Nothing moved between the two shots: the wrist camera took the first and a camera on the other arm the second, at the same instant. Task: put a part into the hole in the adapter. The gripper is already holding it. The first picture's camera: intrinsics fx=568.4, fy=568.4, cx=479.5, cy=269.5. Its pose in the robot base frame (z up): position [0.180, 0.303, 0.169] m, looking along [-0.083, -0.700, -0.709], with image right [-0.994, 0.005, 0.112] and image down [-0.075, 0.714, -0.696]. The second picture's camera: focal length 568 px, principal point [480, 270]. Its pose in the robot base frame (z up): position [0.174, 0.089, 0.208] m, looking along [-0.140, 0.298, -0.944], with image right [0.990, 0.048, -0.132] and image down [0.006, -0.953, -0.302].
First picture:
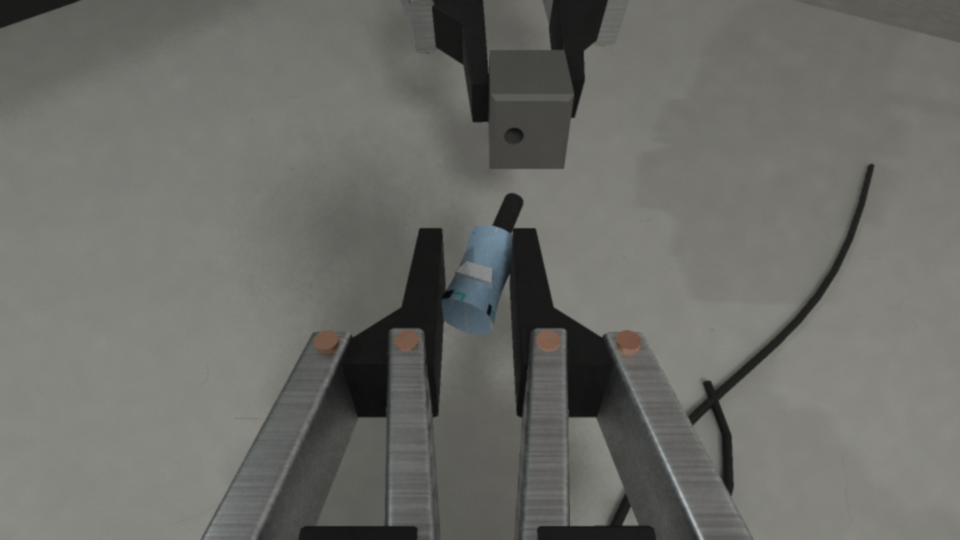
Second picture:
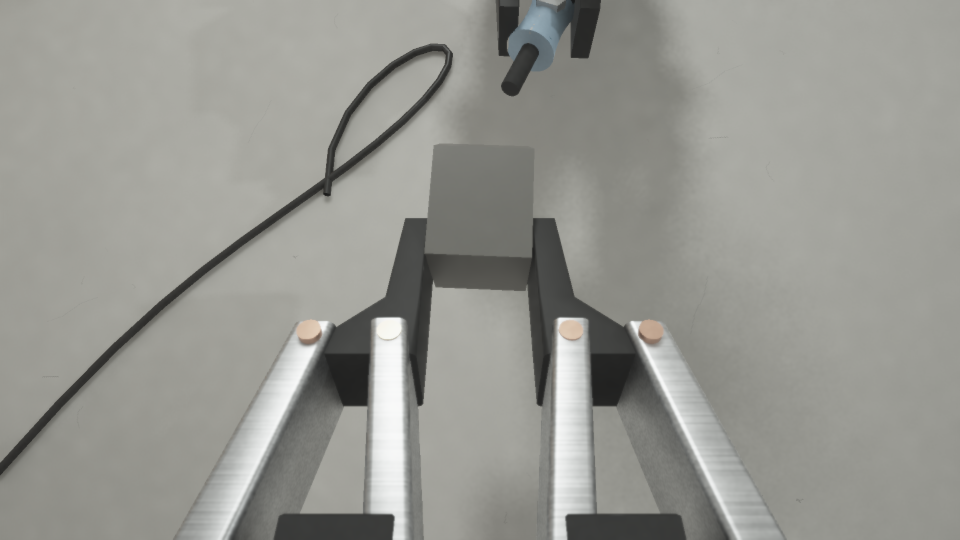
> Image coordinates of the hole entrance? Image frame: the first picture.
[513, 136]
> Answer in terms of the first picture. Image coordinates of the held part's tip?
[514, 199]
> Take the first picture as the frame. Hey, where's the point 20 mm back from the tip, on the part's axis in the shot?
[489, 257]
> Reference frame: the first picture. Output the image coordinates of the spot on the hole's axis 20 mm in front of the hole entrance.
[517, 177]
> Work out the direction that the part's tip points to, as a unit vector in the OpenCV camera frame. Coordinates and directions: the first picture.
[0.34, -0.78, 0.53]
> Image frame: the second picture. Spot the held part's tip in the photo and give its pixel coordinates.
[509, 89]
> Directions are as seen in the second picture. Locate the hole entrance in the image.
[503, 169]
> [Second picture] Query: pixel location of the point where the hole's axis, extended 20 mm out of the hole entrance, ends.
[506, 102]
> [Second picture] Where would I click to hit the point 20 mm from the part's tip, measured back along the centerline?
[535, 41]
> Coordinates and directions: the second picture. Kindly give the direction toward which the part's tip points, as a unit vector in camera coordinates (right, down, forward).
[-0.39, 0.82, -0.42]
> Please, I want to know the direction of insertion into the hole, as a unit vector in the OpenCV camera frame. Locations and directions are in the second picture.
[-0.05, 0.95, -0.32]
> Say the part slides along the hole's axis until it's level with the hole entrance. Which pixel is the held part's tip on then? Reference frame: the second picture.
[506, 174]
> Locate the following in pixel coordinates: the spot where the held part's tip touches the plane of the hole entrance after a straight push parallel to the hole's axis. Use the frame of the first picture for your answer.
[510, 143]
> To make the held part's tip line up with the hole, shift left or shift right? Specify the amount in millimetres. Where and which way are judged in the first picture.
1.2 mm right
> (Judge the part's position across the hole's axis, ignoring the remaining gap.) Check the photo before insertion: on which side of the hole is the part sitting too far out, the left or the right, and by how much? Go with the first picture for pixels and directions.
The left, 1.2 mm
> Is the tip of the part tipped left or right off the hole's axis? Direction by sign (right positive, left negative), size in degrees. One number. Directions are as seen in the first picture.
21
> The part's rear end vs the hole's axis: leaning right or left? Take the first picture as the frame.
Left
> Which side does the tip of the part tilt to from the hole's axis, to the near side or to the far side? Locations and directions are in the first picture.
Near side
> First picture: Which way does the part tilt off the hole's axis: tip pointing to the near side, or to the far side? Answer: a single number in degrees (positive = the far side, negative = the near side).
-7
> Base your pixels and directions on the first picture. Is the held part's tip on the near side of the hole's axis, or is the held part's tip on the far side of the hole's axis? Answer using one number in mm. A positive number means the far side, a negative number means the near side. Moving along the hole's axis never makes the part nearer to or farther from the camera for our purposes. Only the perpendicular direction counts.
2.6
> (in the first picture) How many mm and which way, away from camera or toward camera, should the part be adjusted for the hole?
2.6 mm toward the camera.
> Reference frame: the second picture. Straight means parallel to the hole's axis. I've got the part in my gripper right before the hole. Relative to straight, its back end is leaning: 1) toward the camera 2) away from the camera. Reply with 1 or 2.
2
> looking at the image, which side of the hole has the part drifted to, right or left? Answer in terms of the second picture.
right
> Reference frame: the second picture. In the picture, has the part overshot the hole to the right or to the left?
It has overshot to the right.
